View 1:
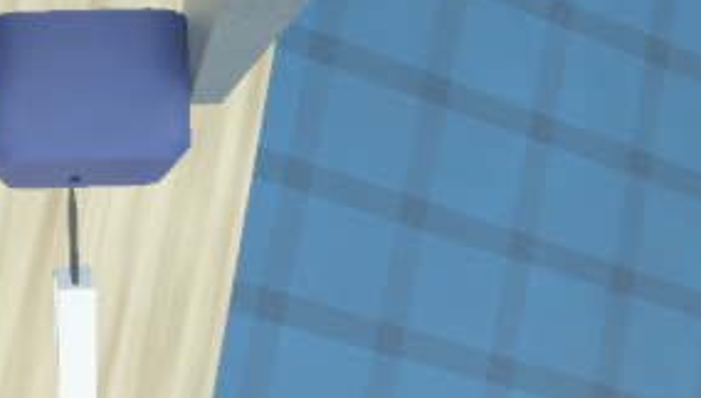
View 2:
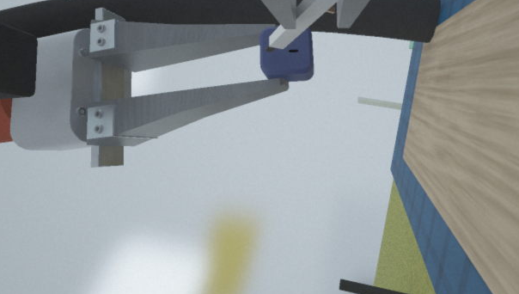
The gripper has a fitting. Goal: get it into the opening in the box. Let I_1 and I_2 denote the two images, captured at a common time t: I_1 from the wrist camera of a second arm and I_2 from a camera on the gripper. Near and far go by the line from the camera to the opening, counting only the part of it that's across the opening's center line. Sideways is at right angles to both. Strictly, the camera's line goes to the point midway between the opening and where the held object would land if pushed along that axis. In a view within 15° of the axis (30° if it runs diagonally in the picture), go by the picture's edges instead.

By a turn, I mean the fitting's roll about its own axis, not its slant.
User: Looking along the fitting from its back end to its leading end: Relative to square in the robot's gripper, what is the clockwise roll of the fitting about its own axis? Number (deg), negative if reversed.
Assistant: 1
